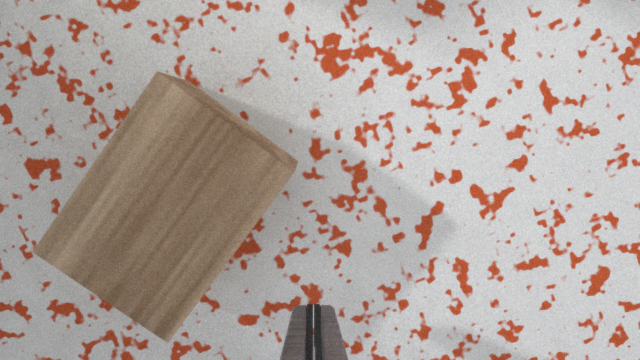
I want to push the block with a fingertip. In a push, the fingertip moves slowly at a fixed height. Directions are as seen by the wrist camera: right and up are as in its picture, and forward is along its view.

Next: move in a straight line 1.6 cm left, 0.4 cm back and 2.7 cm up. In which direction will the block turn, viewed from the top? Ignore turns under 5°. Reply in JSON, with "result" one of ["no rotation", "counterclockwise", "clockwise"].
{"result": "counterclockwise"}
